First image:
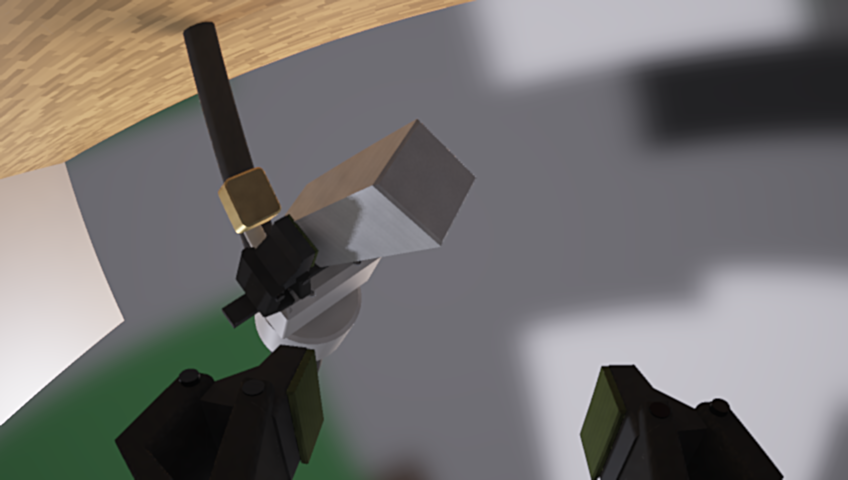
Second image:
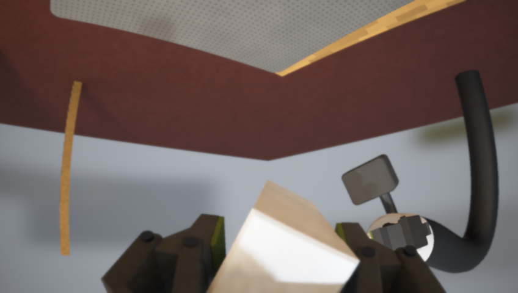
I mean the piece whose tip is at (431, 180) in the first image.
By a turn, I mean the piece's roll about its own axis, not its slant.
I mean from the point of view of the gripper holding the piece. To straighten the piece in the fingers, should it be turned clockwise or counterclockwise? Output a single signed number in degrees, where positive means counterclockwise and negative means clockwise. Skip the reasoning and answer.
24

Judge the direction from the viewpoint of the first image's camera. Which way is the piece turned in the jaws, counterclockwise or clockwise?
counterclockwise
